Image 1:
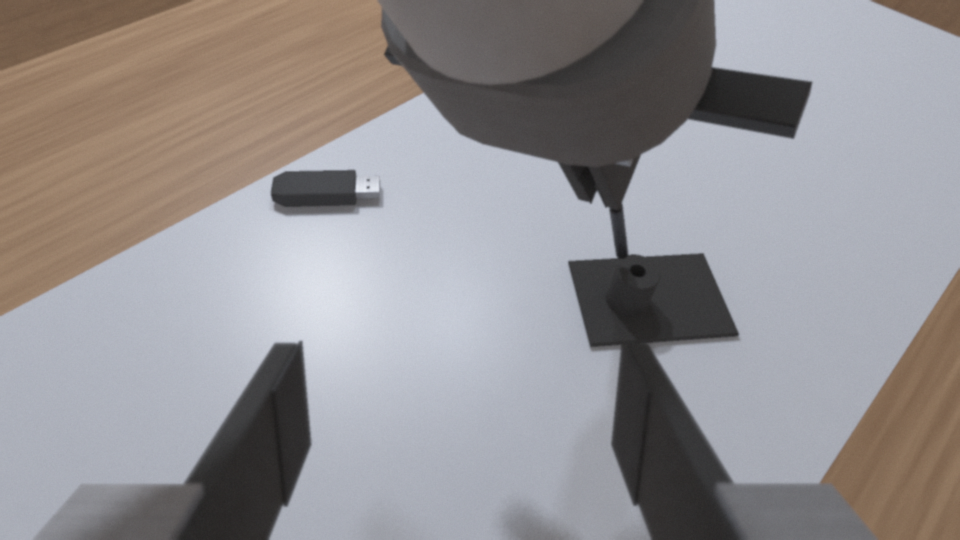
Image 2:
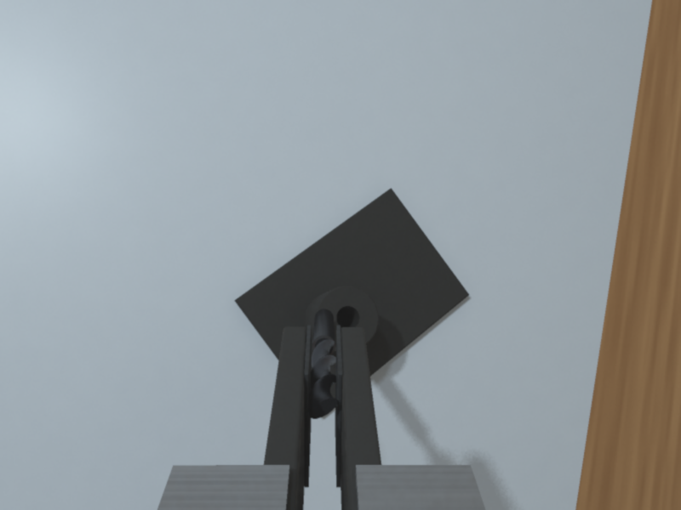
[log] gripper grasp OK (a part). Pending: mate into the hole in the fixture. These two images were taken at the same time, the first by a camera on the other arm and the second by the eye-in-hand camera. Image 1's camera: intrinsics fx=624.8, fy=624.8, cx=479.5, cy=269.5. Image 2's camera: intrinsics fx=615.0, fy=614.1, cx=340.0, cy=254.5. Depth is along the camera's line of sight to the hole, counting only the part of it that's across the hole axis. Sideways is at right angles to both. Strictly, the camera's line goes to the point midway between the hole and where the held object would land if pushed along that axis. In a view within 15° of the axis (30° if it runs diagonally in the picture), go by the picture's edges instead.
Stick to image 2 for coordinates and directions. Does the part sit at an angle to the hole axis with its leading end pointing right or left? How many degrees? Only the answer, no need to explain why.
Right, 11°
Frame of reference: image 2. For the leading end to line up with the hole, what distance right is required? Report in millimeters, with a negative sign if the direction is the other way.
8.5
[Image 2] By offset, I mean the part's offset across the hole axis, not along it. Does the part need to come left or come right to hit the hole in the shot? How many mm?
Right, 8.5 mm
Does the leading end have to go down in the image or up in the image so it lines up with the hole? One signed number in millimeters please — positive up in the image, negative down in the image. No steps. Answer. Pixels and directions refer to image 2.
0.4
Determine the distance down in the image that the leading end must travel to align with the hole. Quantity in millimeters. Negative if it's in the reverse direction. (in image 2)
-0.4
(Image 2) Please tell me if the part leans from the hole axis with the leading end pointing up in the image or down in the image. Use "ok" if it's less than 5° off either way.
Up
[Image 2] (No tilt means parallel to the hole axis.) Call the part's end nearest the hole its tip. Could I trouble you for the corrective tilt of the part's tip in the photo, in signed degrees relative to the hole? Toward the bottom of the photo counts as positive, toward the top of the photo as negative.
+15°
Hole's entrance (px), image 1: (637, 270)
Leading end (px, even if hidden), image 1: (622, 254)
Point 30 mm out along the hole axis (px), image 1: (657, 222)
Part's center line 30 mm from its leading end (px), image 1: (616, 213)
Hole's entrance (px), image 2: (348, 317)
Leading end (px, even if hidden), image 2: (324, 317)
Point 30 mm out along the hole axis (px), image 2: (377, 310)
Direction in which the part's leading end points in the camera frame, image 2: [-0.03, -0.10, 0.99]
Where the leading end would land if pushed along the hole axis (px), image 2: (320, 318)
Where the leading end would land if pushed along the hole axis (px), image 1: (619, 263)
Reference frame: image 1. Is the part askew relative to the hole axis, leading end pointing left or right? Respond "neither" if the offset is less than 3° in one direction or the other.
Right
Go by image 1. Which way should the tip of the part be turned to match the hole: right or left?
Left
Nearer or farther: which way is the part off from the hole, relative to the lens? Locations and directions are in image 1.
Farther
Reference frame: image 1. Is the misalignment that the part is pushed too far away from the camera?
Yes
